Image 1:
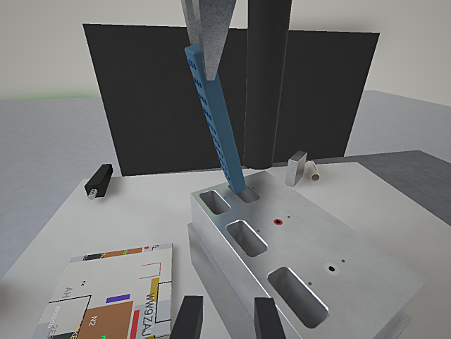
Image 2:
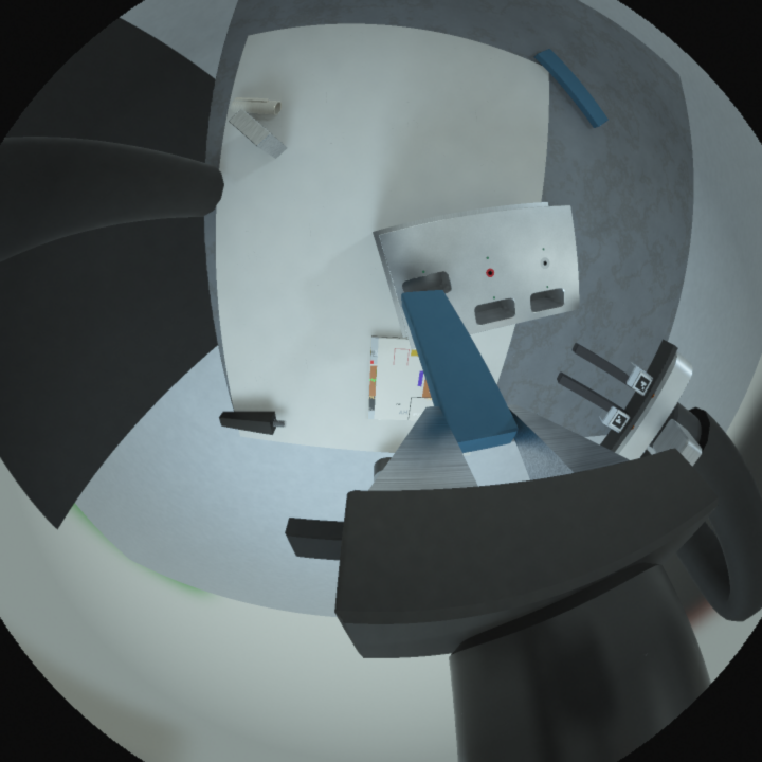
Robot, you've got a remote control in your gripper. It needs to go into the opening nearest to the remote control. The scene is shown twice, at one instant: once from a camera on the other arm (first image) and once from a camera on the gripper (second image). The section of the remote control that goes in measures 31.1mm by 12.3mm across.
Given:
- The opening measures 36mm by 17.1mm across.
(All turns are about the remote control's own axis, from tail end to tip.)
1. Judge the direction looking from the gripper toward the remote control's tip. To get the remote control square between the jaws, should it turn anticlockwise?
No
